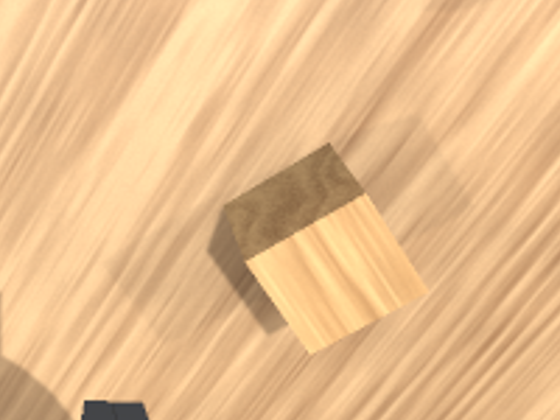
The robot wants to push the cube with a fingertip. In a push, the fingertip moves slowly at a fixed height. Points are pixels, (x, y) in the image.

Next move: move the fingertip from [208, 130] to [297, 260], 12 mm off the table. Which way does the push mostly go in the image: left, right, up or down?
down

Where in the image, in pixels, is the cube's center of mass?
[319, 246]

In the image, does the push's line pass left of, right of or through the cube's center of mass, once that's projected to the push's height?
Left of it

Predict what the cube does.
It slides, and turns counterclockwise by about 45° (seen from above).
